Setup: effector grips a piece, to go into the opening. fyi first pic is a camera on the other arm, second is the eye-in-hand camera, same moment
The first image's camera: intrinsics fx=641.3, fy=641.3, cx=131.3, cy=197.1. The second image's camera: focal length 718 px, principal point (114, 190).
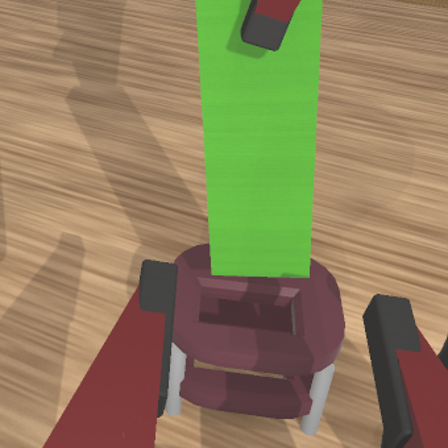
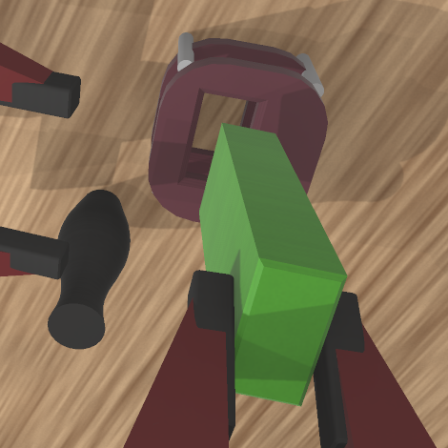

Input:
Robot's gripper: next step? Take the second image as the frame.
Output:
Tilt the piece's back end 3° left and 7° away from the camera, pivoting on its leading end. Move the piece 3.4 mm left and 3.2 mm toward the camera. Then guide it straight in.
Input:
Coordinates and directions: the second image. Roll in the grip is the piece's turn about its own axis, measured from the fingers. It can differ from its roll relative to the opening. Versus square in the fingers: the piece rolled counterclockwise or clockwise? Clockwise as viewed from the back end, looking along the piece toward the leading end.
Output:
Clockwise
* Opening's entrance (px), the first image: (247, 304)
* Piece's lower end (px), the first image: (260, 262)
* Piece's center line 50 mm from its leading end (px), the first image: (259, 109)
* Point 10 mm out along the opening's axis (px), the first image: (252, 280)
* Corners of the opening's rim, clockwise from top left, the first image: (202, 281), (294, 292), (297, 330), (199, 317)
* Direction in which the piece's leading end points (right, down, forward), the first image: [0.11, 0.84, 0.53]
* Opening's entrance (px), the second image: (221, 143)
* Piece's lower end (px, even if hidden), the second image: (236, 172)
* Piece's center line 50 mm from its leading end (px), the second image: (256, 247)
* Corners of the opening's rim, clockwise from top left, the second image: (204, 95), (259, 105), (236, 189), (184, 180)
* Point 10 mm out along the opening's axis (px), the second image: (222, 158)
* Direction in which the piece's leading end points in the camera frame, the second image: [0.07, -0.36, 0.93]
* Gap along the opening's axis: 13.6 mm
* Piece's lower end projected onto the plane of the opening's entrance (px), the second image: (233, 151)
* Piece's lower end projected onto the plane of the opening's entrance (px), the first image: (254, 296)
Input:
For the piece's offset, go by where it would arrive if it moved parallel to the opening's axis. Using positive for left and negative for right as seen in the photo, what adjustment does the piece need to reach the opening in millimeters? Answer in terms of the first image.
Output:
+1.4 mm
